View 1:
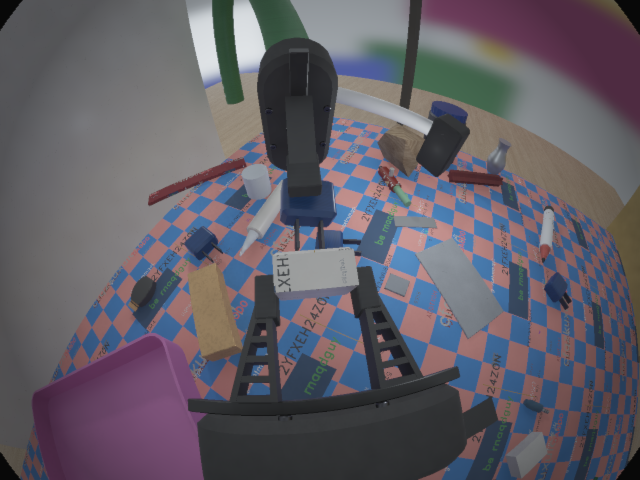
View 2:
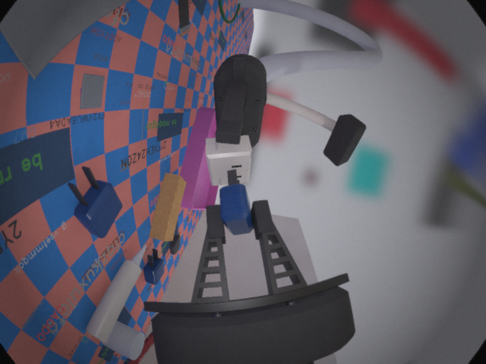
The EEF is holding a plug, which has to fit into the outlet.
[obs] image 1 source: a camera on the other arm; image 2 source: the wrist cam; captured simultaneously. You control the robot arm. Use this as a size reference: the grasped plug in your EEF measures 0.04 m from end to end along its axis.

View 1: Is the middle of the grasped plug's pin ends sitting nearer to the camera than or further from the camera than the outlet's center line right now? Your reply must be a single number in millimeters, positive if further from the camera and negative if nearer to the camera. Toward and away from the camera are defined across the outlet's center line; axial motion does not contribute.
3
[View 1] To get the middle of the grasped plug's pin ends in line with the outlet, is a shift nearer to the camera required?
yes
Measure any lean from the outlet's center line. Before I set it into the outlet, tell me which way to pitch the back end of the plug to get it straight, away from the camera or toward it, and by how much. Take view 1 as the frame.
Toward the camera by 2°
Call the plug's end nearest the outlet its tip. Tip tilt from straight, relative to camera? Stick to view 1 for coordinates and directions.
2° toward the camera.
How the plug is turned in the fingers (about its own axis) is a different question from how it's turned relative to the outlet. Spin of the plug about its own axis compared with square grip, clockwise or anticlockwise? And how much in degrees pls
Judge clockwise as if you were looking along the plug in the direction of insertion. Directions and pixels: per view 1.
anticlockwise, 11°
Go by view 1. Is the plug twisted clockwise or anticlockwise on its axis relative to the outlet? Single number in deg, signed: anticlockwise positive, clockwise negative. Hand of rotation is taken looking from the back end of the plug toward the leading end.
11
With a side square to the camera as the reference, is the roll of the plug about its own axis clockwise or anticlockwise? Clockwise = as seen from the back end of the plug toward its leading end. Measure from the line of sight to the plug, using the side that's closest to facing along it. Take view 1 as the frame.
anticlockwise
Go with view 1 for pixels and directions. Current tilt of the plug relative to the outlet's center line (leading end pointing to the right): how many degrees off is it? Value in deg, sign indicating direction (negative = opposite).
-2
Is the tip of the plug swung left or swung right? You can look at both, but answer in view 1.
It's swung left.
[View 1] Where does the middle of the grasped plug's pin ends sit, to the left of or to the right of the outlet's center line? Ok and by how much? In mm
0 mm
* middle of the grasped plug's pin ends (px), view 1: (309, 251)
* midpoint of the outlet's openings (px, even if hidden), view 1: (310, 255)
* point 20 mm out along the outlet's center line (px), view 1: (307, 218)
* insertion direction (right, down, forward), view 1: [0.10, 0.93, -0.35]
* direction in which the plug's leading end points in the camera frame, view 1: [0.06, 0.92, -0.38]
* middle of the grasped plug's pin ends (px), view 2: (233, 175)
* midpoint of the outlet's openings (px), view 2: (236, 171)
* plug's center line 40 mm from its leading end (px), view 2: (238, 227)
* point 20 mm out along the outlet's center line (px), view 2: (240, 195)
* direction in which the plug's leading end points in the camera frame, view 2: [-0.11, -0.80, 0.59]
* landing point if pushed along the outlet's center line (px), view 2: (233, 172)
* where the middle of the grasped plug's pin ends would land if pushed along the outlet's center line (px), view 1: (310, 257)
